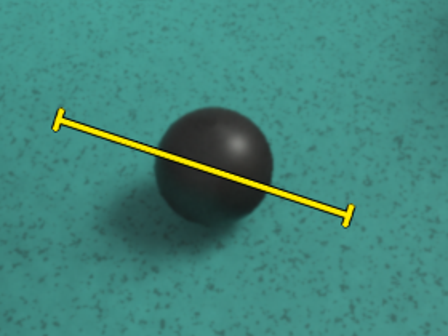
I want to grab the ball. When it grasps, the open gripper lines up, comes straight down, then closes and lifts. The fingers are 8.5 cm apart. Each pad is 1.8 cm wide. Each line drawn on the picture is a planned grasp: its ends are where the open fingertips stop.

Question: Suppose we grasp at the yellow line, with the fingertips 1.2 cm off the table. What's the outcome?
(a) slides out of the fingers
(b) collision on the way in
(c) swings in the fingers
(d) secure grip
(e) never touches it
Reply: d
